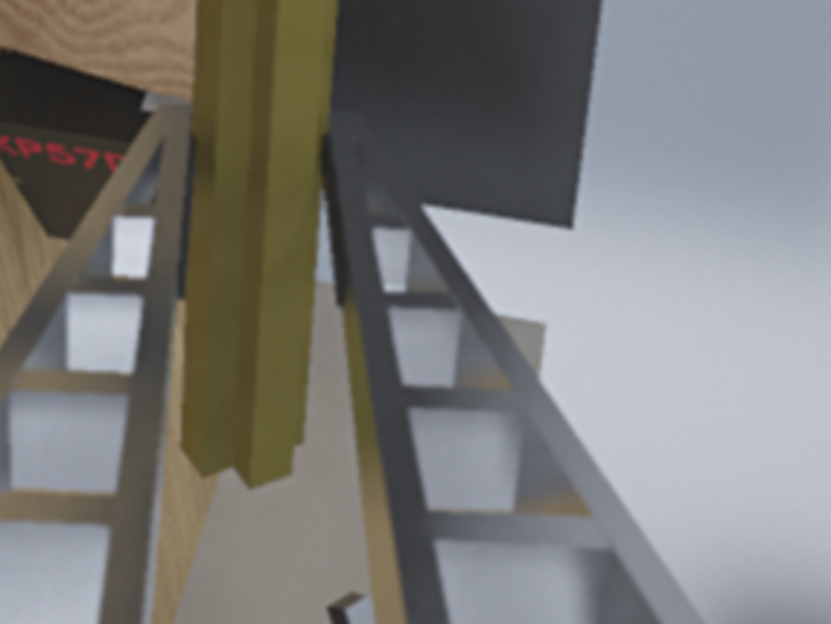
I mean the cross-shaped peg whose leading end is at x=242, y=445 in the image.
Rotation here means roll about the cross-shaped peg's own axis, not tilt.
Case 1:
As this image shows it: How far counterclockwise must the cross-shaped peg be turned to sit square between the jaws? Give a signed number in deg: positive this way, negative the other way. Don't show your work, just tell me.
-29
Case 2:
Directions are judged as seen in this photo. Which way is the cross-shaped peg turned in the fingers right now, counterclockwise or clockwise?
counterclockwise
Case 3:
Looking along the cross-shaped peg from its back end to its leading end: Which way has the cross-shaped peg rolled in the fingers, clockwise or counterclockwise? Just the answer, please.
counterclockwise
